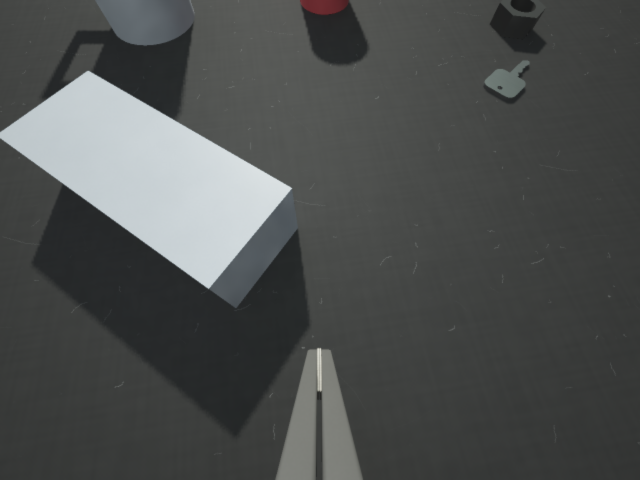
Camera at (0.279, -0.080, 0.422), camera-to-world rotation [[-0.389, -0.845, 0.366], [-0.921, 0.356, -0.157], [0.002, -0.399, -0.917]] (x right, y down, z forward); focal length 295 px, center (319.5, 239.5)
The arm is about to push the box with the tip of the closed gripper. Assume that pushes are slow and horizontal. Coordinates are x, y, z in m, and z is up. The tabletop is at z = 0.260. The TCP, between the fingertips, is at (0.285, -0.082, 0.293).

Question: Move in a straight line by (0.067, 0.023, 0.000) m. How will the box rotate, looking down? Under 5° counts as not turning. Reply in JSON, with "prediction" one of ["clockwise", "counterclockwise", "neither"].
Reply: {"prediction": "neither"}

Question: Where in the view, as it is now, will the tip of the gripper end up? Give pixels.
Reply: (220, 236)
